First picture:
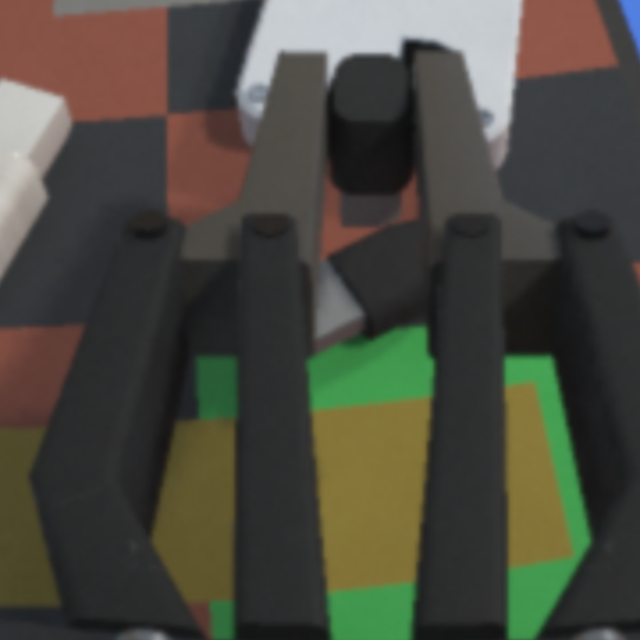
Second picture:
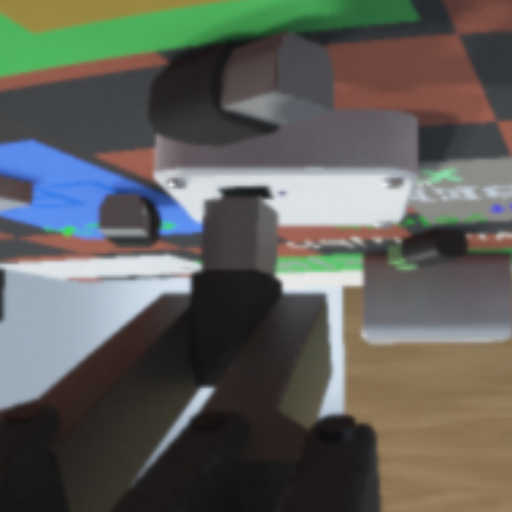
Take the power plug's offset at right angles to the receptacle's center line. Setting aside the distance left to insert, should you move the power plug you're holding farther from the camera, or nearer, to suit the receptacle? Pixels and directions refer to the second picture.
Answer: Farther

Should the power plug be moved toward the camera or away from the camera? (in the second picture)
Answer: away from the camera

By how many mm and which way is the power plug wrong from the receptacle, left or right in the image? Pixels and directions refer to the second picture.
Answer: 1 mm left

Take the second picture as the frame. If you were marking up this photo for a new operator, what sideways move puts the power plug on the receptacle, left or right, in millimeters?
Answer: Right, 1 mm

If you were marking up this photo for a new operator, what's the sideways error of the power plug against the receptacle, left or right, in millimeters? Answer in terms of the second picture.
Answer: Left, 1 mm
